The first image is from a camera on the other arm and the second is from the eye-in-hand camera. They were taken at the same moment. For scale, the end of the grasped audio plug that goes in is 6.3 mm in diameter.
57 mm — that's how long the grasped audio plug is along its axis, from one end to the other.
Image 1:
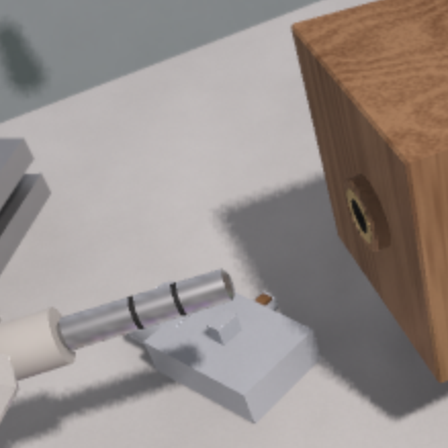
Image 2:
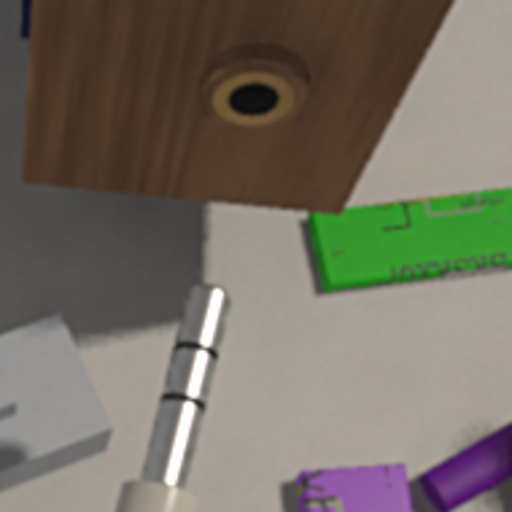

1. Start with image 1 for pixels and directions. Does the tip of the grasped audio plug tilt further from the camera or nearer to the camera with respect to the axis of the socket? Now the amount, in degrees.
nearer, 10 degrees
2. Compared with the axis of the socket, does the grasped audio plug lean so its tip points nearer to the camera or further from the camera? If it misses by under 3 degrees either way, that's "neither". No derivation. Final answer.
nearer
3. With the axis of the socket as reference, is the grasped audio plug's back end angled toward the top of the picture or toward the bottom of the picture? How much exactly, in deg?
up, 4 degrees
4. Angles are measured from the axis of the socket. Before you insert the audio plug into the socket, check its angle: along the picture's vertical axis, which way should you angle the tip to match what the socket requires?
Up
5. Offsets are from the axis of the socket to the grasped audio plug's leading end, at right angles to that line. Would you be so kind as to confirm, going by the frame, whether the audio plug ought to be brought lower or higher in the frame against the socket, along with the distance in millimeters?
Higher, 3.3 mm
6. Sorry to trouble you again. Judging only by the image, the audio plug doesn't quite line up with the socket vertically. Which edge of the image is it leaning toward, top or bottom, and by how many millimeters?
Bottom, 3.3 mm
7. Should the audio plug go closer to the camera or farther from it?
Closer
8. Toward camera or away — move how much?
7.3 mm toward the camera.
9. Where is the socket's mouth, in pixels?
[359, 216]
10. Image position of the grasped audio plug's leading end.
[231, 283]
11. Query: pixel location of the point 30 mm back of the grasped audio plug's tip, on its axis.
[62, 335]
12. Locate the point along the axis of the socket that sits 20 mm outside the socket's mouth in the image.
[256, 254]
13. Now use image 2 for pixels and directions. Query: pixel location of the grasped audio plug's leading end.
[210, 292]
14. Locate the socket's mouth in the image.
[253, 99]
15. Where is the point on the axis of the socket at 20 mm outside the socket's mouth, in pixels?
[247, 231]
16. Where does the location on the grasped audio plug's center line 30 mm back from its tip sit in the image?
[159, 495]
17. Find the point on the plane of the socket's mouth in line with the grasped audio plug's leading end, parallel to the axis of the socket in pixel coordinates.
[219, 130]
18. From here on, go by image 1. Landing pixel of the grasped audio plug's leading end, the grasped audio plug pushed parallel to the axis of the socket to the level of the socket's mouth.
[358, 235]
